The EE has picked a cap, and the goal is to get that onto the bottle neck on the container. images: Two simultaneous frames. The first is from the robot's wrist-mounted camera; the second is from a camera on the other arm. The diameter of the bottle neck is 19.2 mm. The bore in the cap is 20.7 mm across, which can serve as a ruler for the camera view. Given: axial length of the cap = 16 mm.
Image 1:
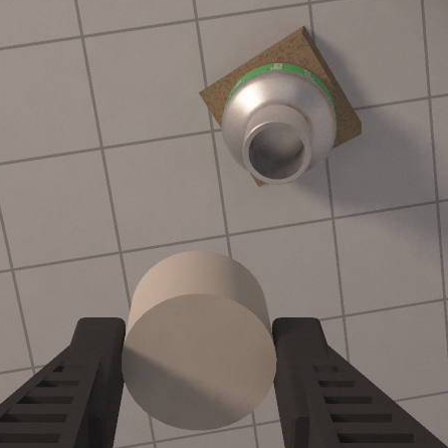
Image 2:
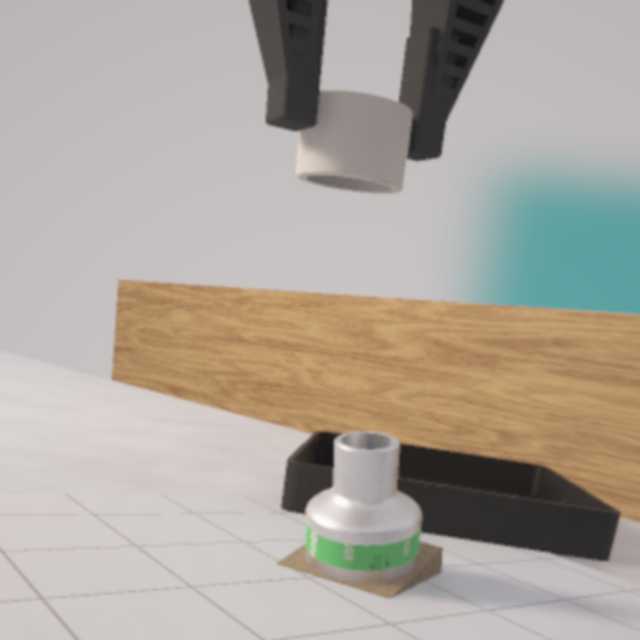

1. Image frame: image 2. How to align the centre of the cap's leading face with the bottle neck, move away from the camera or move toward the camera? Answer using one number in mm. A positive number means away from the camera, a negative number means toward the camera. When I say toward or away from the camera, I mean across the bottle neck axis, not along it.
12.6

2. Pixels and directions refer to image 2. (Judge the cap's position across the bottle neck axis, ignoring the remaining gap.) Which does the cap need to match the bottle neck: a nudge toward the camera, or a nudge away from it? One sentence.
It needs a nudge away from the camera.

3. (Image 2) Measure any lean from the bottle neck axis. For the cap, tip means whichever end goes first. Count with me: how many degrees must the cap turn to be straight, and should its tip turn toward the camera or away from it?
7 degrees, away from the camera.

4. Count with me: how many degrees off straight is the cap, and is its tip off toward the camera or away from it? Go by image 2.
7 degrees, toward the camera.

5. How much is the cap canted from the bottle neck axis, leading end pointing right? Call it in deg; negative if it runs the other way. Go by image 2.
-5

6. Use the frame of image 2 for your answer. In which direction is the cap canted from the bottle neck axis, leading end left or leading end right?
Left
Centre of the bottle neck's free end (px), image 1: (276, 153)
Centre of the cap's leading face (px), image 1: (198, 312)
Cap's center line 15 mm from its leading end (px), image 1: (198, 359)
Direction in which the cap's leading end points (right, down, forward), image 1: [0.00, -0.24, 0.97]
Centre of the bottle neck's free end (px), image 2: (367, 440)
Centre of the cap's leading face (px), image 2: (349, 184)
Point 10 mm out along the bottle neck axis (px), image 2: (369, 407)
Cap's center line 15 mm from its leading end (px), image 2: (357, 112)
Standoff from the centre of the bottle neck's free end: 67.7 mm
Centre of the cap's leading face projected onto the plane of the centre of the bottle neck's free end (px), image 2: (340, 453)
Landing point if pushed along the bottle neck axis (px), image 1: (230, 175)

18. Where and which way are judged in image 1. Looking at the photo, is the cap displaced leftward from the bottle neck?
Yes

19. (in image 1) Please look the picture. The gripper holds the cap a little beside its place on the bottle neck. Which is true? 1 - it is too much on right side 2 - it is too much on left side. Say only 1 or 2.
2

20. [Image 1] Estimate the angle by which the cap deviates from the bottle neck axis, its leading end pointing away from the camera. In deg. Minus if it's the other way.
5
